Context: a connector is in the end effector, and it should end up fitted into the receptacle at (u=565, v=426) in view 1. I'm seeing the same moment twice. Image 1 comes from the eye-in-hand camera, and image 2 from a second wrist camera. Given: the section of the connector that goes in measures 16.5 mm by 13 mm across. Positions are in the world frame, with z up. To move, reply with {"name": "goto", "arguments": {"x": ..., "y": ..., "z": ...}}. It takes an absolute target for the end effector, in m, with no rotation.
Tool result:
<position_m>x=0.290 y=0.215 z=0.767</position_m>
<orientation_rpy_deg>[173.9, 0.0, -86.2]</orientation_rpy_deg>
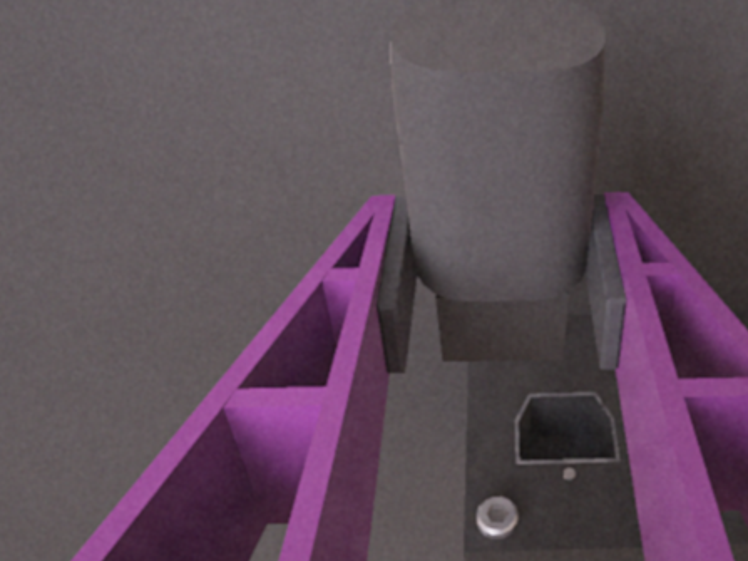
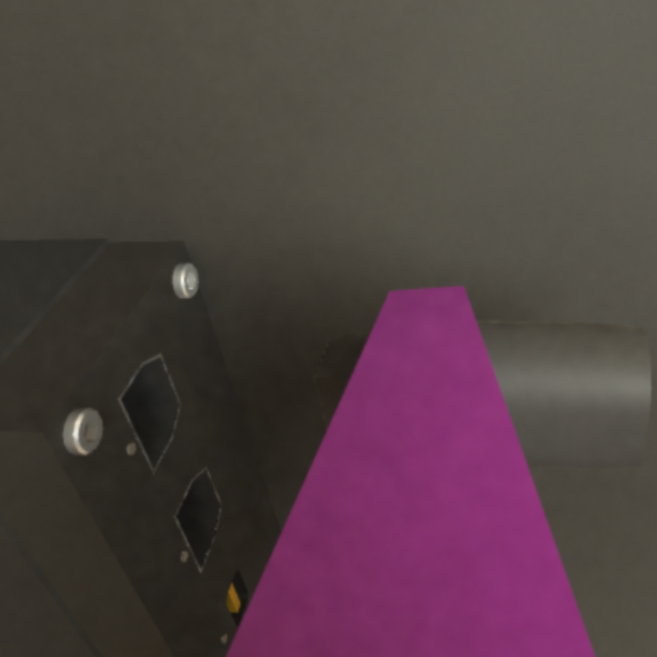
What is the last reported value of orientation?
[173.9, 0.0, -86.2]
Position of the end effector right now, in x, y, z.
x=0.290 y=0.215 z=0.767
